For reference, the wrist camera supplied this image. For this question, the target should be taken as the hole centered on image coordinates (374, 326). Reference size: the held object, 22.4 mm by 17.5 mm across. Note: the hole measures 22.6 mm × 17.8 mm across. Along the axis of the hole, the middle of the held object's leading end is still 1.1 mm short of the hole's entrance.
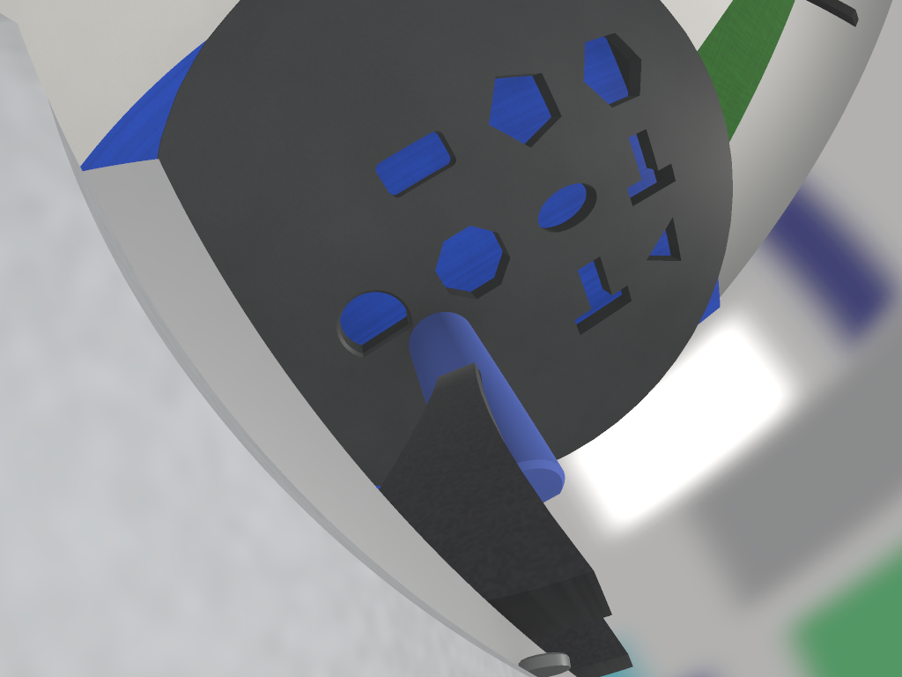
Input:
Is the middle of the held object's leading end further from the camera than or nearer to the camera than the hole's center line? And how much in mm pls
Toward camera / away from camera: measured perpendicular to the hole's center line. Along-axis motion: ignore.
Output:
further, 12 mm
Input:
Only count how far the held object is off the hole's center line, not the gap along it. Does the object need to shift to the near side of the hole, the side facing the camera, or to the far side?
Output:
near
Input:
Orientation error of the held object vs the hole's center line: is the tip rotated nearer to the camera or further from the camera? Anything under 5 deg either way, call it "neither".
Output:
neither
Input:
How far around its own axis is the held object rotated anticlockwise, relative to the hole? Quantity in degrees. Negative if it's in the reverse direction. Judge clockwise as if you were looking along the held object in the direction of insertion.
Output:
-4
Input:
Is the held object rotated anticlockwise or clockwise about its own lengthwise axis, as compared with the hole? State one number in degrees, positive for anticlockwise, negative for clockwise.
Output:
-4
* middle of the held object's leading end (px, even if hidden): (441, 340)
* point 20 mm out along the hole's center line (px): (380, 358)
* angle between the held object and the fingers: 15 deg
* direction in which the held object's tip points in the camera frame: [-0.25, -0.48, 0.84]
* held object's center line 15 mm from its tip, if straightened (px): (452, 364)
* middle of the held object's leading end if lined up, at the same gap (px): (375, 327)
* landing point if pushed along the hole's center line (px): (440, 339)
